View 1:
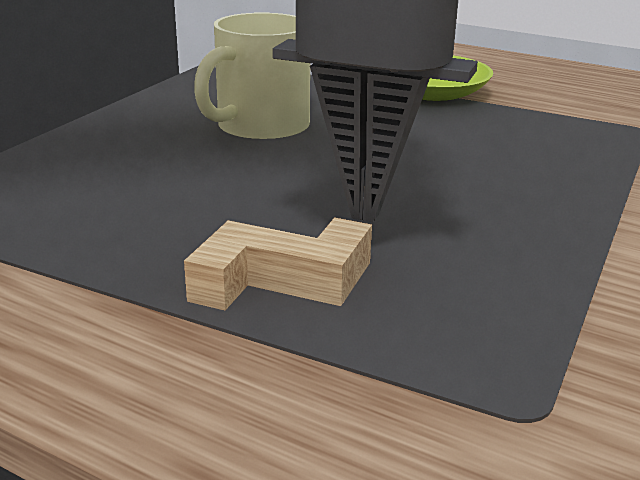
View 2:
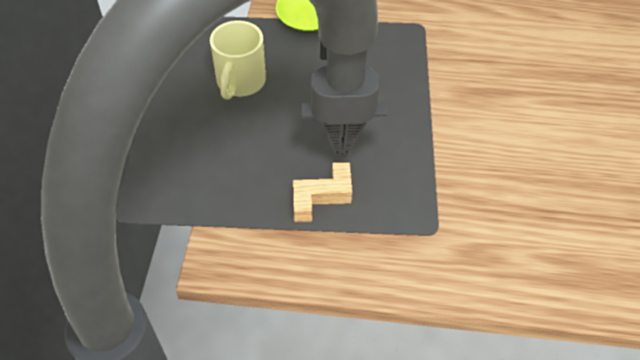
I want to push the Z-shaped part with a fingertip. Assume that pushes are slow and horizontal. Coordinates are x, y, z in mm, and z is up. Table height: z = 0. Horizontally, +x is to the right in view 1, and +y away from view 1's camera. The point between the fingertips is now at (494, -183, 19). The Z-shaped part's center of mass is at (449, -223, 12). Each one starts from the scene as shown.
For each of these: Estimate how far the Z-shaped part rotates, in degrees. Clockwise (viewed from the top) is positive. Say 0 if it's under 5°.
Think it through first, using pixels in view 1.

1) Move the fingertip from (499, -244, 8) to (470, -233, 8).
Center of mass: (282, 261)
Path: (379, 290) to (322, 278)
Looking along the push, its line passes 1 mm left of the center of mass.
That leaves almost no lever to turn it.
Answer: 0

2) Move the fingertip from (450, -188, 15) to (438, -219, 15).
Center of mass: (282, 261)
Path: (287, 225) to (262, 252)
Looking along the push, its line passes 12 mm right of the center of mass.
Pushing on the right turns it counterclockwise.
Answer: -11

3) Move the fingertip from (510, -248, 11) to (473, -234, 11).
Center of mass: (282, 261)
Path: (404, 291) to (328, 274)
Looking along the push, its line passes 1 mm left of the center of mass.
That leaves almost no lever to turn it.
Answer: 0

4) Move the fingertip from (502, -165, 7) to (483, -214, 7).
Center of mass: (282, 261)
Path: (377, 220) to (347, 261)
Looking along the push, its line passes 29 mm left of the center of mass.
Pushing on the left turns it clockwise.
Answer: 13

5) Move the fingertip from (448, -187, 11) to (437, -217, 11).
Center of mass: (282, 261)
Path: (283, 230) to (259, 257)
Looking along the push, its line passes 14 mm right of the center of mass.
Pushing on the right turns it counterclockwise.
Answer: -12

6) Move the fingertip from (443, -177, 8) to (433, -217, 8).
Center of mass: (282, 261)
Path: (275, 226) to (252, 261)
Looking along the push, its line passes 17 mm right of the center of mass.
Pushing on the right turns it counterclockwise.
Answer: -18
